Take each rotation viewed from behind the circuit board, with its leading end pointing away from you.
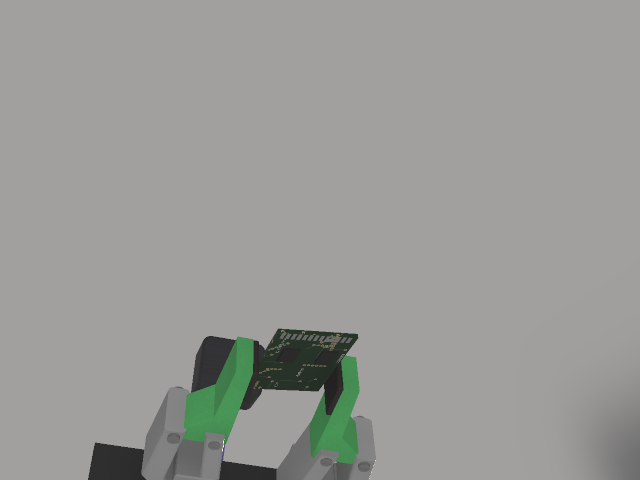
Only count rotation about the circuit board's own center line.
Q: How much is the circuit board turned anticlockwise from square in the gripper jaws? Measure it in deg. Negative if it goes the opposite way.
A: -9
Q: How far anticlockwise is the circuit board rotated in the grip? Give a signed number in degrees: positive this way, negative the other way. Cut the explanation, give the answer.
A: -9
